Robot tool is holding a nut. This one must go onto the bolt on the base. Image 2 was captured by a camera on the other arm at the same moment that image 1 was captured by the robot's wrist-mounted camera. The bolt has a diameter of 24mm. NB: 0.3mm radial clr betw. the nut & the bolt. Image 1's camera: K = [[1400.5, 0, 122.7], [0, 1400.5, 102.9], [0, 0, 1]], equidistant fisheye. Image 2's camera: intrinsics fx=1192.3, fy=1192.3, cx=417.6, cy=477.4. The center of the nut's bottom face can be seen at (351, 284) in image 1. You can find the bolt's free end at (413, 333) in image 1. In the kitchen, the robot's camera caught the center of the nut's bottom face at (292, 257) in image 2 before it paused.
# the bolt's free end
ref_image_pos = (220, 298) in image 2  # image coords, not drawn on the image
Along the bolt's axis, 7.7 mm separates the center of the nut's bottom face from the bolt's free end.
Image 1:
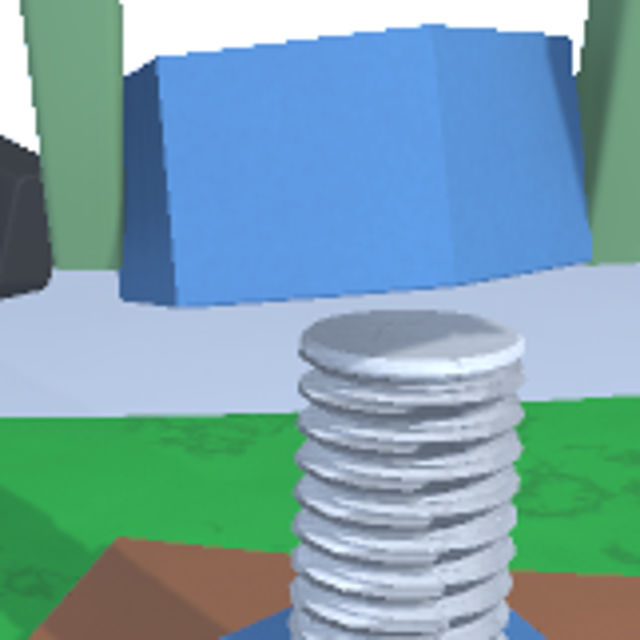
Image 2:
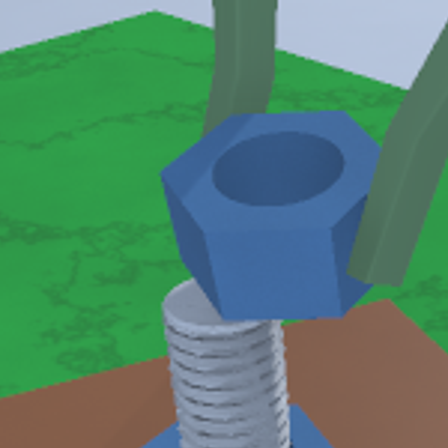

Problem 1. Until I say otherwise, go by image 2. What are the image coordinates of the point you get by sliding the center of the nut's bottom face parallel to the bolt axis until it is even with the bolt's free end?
(294, 292)

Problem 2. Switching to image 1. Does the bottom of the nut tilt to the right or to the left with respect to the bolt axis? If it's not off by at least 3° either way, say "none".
Right

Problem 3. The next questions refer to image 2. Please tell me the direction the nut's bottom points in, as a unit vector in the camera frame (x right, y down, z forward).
[0.05, 0.67, 0.74]

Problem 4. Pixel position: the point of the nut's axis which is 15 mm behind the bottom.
(282, 192)

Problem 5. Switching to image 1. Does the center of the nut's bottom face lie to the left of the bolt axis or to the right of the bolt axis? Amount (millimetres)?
6 mm left

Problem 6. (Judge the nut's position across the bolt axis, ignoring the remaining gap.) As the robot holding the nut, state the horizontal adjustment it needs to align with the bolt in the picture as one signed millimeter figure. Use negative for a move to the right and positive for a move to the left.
-6 mm

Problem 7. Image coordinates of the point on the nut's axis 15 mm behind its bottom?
(336, 120)

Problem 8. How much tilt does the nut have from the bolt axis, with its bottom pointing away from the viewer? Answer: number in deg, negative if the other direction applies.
-9

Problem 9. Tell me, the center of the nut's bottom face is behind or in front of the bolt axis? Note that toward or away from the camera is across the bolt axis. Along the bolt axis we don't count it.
In front

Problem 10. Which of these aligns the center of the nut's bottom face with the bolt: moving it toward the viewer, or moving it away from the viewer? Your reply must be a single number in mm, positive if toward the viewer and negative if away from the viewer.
-13

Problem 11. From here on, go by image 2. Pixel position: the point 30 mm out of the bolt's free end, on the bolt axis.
(205, 154)

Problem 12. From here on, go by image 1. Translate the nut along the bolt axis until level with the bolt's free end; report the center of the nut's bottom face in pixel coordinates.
(348, 365)

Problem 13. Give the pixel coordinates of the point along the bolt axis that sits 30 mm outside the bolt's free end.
(419, 36)

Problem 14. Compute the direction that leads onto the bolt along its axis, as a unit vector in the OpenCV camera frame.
[0.00, 1.00, 0.07]
